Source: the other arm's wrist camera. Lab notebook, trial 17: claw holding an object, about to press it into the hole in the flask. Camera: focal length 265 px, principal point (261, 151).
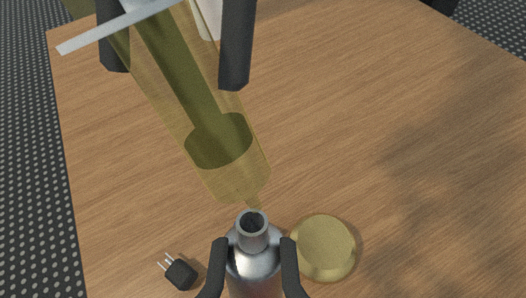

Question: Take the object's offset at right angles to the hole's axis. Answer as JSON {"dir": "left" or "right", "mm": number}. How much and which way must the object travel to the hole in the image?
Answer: {"dir": "left", "mm": 2}

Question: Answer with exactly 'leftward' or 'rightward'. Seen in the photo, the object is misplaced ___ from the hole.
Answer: rightward

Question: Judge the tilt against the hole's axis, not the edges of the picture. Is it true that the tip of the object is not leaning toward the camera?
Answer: No

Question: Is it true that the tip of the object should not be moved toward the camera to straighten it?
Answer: Yes

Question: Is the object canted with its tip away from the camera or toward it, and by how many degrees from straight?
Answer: Tip toward the camera, 7°

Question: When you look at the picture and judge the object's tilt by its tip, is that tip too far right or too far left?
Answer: The tip is too far right.

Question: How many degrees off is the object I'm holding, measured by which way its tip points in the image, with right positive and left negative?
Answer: 19°
